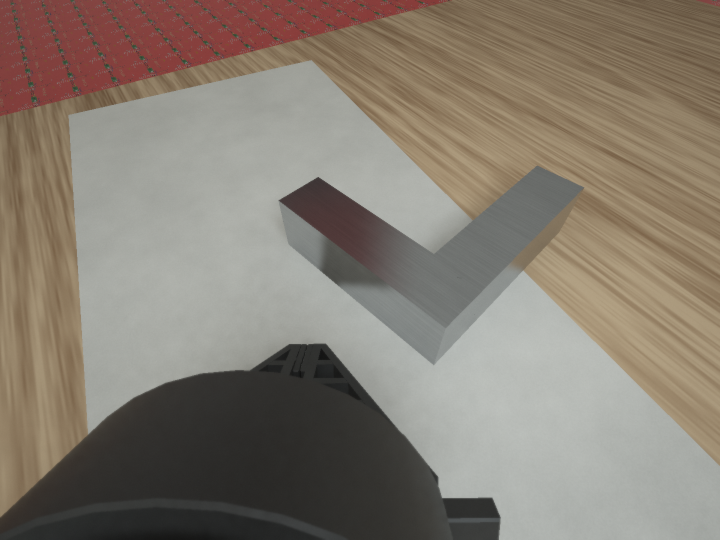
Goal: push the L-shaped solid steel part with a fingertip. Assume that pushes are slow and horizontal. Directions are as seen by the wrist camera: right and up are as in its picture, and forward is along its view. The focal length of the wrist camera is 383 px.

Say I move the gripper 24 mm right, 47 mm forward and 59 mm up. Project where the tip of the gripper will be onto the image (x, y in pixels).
[365, 227]

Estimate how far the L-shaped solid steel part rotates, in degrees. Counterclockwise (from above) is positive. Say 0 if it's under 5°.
-24

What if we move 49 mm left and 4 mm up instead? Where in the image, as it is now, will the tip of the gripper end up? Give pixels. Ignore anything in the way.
[187, 349]

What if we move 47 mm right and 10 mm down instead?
[423, 383]

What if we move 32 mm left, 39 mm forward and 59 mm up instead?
[255, 225]

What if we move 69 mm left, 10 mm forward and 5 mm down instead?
[152, 364]

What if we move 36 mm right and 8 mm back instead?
[397, 364]
